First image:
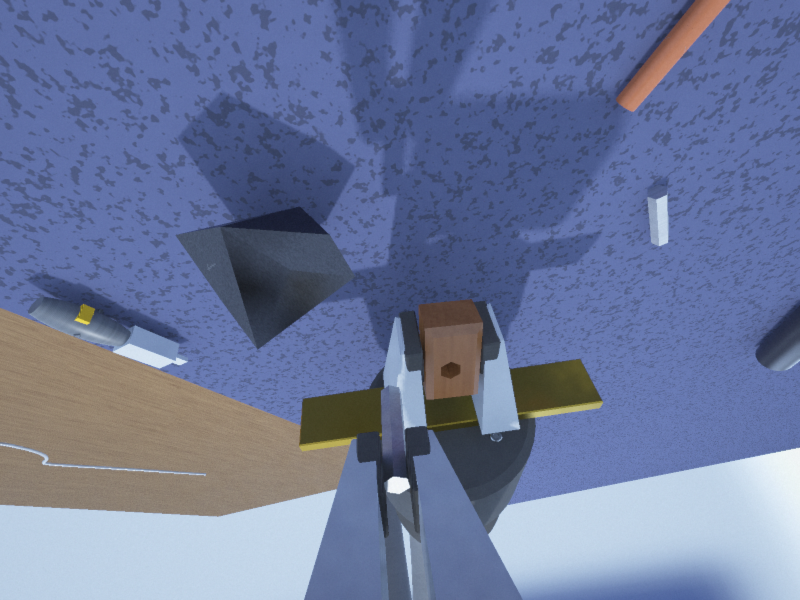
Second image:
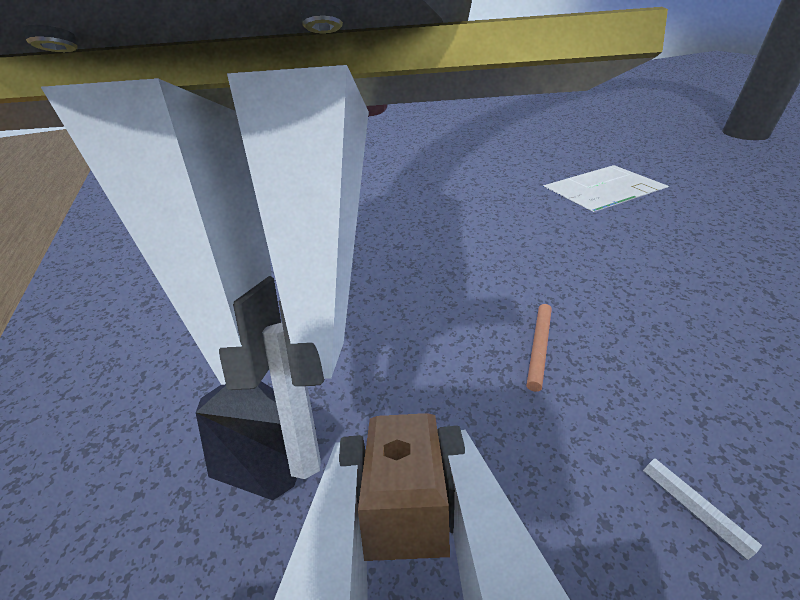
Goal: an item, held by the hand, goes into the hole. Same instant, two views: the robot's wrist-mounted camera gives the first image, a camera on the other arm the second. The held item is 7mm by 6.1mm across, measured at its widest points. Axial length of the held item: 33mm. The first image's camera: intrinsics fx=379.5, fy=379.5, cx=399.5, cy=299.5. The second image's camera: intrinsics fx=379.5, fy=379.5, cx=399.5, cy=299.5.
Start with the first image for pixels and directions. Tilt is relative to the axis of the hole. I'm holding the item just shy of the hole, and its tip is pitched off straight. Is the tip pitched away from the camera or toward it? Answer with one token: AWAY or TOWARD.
AWAY

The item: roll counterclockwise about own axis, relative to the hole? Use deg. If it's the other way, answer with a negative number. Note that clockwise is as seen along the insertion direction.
+8

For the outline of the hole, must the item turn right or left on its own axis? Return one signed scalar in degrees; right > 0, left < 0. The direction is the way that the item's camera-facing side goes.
+8

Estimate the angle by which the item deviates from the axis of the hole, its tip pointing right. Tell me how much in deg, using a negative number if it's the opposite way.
+2

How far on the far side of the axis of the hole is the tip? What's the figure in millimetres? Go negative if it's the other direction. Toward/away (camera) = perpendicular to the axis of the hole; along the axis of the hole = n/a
+3.4

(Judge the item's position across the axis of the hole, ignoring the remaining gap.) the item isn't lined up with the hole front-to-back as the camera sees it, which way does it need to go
forward, toward the camera

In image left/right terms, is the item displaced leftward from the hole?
Yes

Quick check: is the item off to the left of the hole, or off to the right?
It's off to the left.
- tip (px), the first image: (391, 393)
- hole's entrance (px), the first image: (450, 370)
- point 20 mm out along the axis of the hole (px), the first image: (466, 419)
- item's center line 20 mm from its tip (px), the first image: (394, 443)
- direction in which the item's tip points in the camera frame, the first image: [-0.06, -0.49, 0.87]
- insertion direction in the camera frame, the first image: [-0.10, -0.53, 0.85]
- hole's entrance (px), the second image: (396, 449)
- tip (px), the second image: (306, 468)
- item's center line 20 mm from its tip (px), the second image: (290, 386)
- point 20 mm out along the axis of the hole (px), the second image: (390, 373)
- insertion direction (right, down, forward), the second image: [0.06, 0.95, 0.30]
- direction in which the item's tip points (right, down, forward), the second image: [0.10, 0.96, 0.26]
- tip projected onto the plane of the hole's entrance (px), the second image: (307, 472)
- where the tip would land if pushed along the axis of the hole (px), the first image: (390, 390)
